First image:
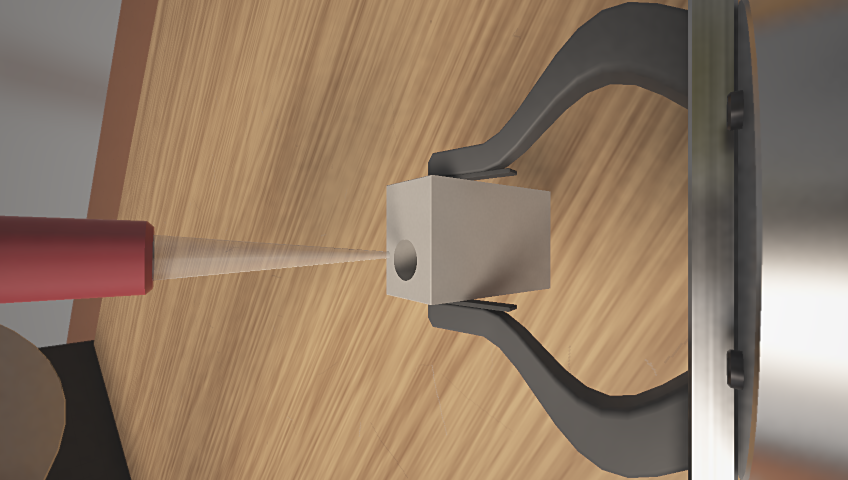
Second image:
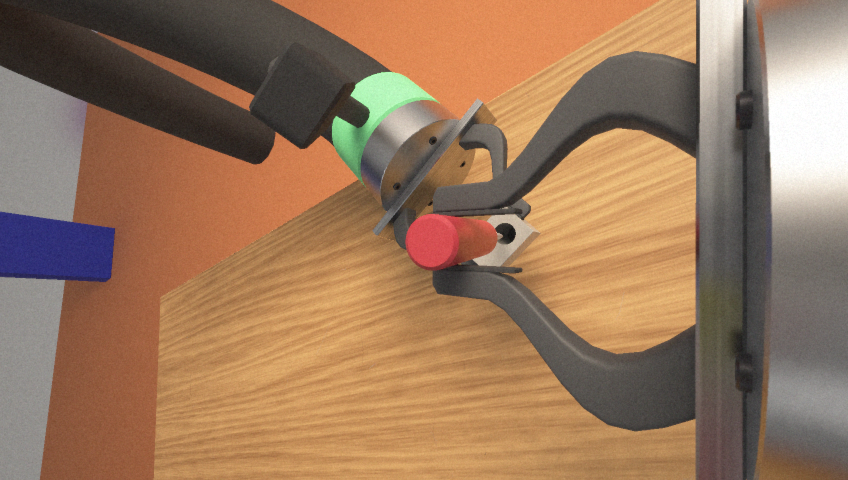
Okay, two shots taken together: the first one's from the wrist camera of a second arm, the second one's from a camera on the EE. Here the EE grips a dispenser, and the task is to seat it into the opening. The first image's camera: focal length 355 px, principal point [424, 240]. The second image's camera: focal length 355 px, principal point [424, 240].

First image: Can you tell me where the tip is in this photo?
[388, 254]
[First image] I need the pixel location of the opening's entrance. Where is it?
[404, 260]
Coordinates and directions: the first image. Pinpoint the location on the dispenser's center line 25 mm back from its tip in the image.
[290, 256]
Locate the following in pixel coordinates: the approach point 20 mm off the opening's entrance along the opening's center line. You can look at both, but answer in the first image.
[334, 262]
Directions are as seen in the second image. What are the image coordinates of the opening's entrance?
[504, 233]
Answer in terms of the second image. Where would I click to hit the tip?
[501, 236]
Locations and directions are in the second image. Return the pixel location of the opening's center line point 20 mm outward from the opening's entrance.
[497, 232]
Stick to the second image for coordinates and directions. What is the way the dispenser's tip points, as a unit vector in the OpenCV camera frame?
[0.36, -0.02, 0.93]
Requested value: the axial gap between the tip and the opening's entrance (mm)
5.1
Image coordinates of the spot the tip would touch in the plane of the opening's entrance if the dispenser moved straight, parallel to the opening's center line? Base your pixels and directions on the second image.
[502, 236]
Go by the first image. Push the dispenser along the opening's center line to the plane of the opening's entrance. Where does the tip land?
[404, 254]
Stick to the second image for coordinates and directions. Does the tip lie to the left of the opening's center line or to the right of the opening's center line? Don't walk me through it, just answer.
Left
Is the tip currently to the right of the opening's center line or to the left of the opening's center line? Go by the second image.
Left
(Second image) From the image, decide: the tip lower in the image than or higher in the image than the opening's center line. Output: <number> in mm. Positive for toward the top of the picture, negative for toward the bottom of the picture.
-1.3
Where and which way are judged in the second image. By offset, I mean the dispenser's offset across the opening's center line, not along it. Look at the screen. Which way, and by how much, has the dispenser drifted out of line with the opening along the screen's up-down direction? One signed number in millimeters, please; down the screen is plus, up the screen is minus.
+1.3 mm
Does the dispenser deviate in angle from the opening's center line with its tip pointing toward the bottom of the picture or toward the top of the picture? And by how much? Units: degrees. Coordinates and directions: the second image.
2° up
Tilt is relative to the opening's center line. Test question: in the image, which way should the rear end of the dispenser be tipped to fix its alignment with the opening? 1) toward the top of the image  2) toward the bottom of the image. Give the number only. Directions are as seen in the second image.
1
